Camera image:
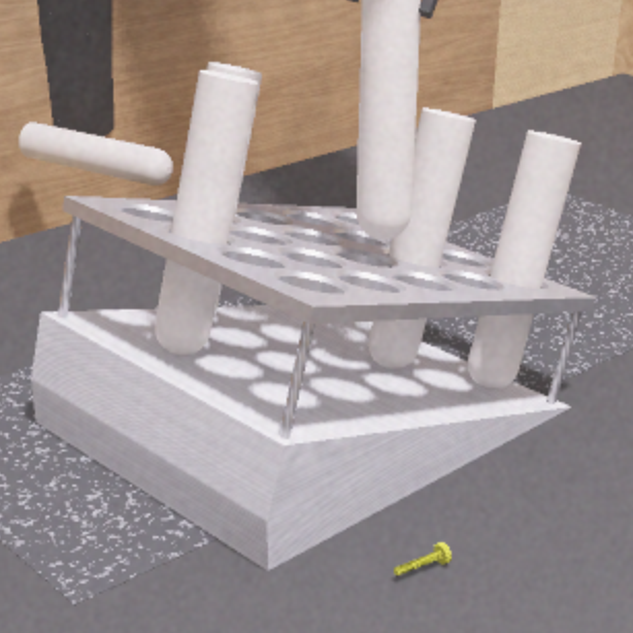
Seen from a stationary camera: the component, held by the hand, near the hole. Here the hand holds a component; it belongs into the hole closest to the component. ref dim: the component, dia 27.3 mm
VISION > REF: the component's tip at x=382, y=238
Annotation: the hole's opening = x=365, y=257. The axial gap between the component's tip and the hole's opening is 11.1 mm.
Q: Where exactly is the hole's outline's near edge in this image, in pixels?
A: x=363, y=263

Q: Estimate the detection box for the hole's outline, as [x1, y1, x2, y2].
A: [335, 248, 395, 266]

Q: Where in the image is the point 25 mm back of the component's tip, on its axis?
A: x=384, y=187

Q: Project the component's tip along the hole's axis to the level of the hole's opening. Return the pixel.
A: x=377, y=260

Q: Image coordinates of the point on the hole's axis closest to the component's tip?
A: x=370, y=235

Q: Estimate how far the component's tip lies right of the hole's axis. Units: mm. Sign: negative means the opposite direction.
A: 6.5

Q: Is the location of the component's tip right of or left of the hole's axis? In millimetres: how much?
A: 6.5 mm right

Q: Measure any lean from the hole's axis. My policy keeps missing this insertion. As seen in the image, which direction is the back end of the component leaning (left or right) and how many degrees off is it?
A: Left, 11 degrees

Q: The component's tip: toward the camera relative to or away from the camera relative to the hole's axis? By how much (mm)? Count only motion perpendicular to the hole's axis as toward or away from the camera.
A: Can't tell exactly from this view: probably between 14.0 mm toward and 9.0 mm away. A closer look or another angle would help.
